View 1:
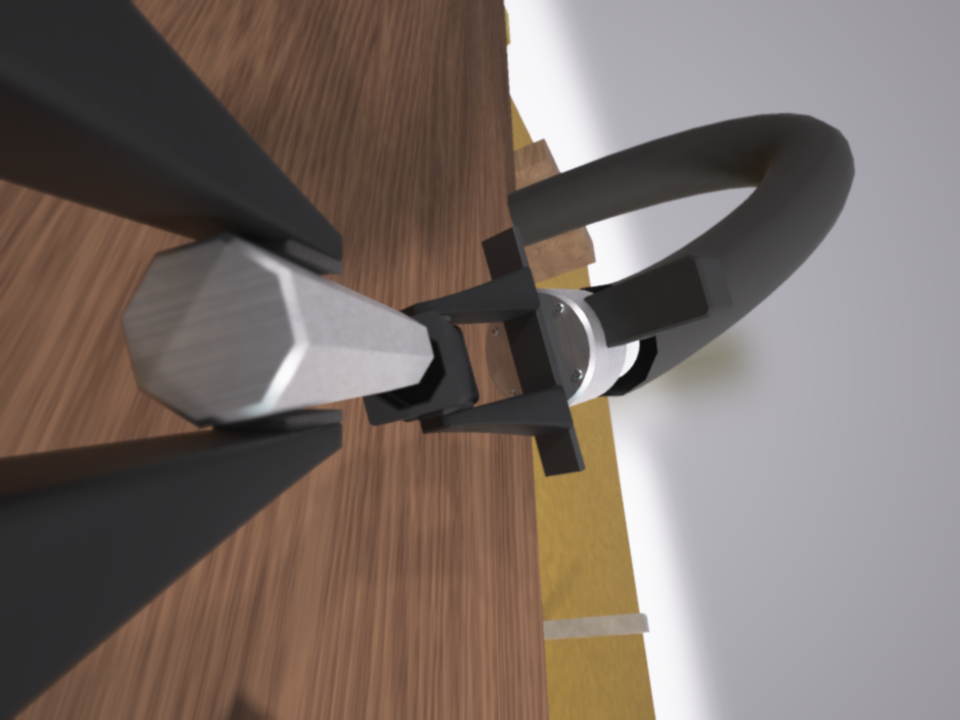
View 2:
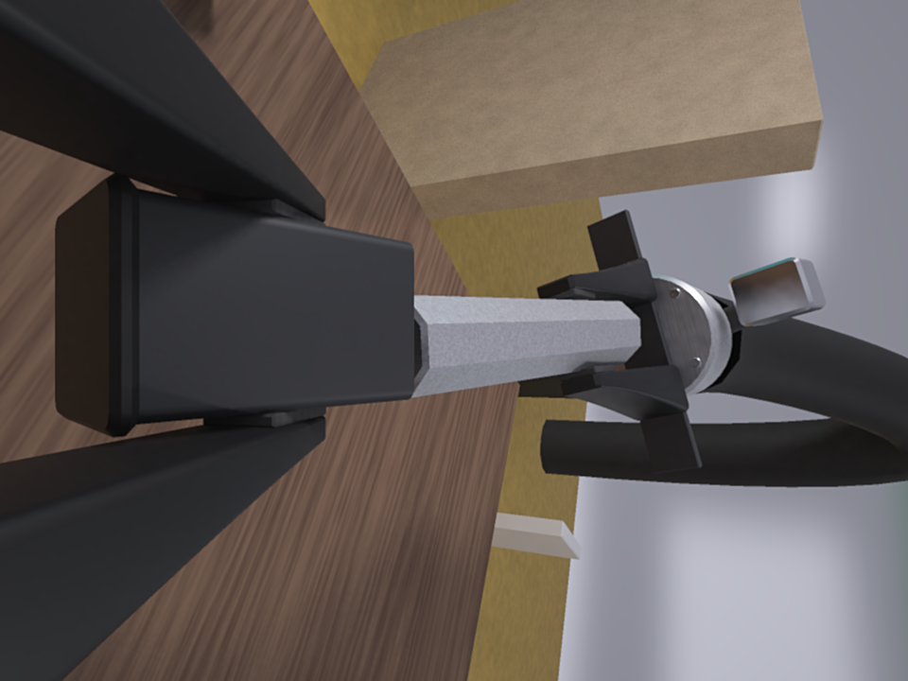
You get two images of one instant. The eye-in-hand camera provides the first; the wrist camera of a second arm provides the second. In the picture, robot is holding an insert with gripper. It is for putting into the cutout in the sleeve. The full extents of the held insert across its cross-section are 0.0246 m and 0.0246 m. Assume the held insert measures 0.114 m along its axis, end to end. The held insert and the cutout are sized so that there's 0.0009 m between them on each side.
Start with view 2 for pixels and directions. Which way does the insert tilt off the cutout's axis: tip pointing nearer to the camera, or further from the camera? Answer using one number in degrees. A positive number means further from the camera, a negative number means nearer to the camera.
0
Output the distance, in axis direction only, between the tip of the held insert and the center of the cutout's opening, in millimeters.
7.6
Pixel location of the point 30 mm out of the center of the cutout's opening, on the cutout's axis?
(452, 327)
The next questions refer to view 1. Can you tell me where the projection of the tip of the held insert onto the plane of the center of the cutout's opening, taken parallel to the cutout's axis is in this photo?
(400, 353)
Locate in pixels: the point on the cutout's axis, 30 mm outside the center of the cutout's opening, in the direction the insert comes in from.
(381, 363)
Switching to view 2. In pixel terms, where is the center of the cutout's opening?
(364, 323)
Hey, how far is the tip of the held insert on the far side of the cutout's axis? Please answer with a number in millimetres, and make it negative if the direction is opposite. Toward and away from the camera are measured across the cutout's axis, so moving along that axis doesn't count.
-0.4
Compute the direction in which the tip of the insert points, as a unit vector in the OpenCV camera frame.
[-0.69, 0.05, -0.72]
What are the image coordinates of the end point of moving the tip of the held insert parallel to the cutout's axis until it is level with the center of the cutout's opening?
(365, 347)
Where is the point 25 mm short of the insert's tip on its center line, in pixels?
(460, 342)
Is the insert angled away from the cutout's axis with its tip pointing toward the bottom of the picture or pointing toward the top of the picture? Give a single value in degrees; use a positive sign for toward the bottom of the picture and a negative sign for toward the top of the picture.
3
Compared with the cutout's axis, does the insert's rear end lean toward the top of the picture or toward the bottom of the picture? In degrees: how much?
3° up
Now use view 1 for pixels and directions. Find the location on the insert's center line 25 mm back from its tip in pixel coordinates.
(376, 349)
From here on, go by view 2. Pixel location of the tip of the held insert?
(390, 347)
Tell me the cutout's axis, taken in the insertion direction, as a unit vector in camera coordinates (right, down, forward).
[-0.69, 0.00, -0.73]
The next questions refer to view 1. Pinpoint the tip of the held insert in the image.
(395, 351)
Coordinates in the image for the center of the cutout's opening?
(404, 368)
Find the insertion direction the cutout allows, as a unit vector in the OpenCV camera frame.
[0.09, 0.04, 1.00]
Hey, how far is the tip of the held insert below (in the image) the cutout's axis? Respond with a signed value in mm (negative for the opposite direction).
-5.4
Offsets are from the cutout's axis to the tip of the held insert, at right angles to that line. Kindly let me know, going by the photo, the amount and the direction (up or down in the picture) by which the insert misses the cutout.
Up, 5.4 mm
